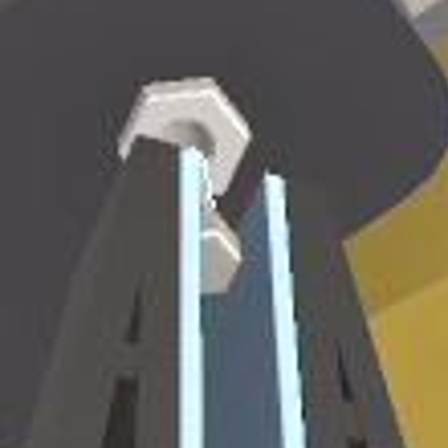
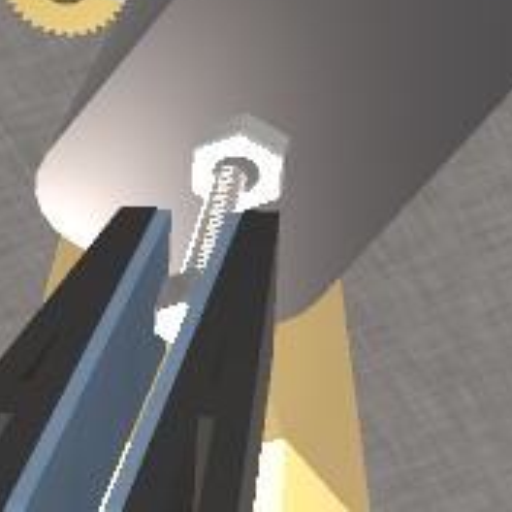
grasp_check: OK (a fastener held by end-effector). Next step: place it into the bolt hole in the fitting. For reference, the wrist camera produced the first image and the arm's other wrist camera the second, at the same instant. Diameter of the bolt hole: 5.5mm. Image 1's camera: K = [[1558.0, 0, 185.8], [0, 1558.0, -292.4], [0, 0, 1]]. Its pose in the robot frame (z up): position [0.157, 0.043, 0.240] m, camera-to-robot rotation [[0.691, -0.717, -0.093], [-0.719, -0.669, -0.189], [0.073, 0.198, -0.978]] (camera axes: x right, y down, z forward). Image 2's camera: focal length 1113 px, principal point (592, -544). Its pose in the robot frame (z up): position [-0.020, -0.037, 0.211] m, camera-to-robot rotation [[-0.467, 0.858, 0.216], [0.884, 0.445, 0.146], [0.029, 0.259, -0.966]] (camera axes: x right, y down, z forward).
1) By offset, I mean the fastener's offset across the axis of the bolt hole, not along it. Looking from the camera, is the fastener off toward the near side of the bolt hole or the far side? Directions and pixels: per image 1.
Far side
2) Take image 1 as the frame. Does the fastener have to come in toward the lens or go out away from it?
in
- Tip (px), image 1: (186, 164)
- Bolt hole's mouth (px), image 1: (185, 148)
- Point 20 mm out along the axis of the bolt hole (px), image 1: (201, 255)
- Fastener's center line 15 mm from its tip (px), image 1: (199, 244)
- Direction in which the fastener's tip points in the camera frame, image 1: [-0.08, -0.20, 0.98]
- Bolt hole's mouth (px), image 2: (236, 174)
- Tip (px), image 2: (230, 175)
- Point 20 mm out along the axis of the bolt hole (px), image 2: (185, 334)
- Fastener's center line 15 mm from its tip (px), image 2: (192, 292)
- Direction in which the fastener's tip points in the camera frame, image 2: [-0.02, -0.26, 0.97]
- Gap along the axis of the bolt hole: 1.1 mm
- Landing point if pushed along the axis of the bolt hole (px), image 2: (233, 167)
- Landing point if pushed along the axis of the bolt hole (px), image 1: (185, 158)
